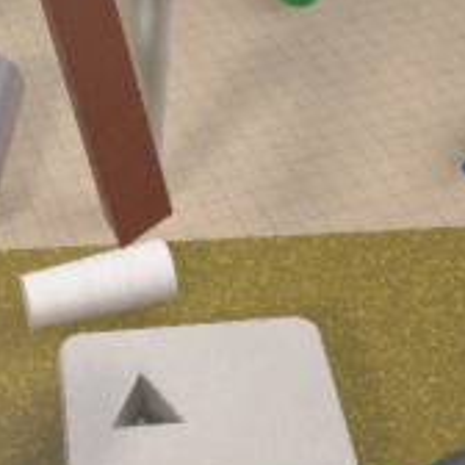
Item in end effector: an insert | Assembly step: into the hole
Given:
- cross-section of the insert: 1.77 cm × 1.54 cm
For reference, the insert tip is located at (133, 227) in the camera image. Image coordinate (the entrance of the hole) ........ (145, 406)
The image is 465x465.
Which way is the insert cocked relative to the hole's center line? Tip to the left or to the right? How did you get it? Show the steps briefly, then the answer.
Tip at (133, 227)
50 mm back along its center line: (77, 34)
If it were straight, that would be at (131, 58)
The difference has a component of 56.0 px to the left
At about 4.6 px/mm, that's 56.0 / 4.6 = 12.2 mm
Its top leans asin(12.2 / 50) = 14° that way, so its tip points to the right
=> Right

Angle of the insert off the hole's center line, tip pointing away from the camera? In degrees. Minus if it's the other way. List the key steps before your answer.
If it were straight, the insert would be seen about 45° from end-on
It's seen about 63° from end-on
Its top leans 63 - 45 = 18° further from the camera, so its tip points nearer to the camera
=> -18

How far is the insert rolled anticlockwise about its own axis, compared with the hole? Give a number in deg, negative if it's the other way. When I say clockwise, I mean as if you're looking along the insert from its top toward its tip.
40

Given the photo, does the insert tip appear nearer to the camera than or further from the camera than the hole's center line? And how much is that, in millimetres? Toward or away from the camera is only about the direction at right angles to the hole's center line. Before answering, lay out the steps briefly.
Tip at (133, 227), hole at (145, 406)
Gap along the axis ≈ 48.8 mm
Pushed straight in, it lands at (135, 357)
Its miss has a component of 48.9 px further from the camera
Scale that way ≈ 3.15 px/mm
Offset = 48.9 / 3.15 = 15.5 mm
=> 15.5 mm further

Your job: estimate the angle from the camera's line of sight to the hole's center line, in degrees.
36

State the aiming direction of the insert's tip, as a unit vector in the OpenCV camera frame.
[0.25, 0.90, 0.35]

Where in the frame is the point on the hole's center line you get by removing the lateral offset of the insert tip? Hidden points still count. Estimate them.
(144, 275)
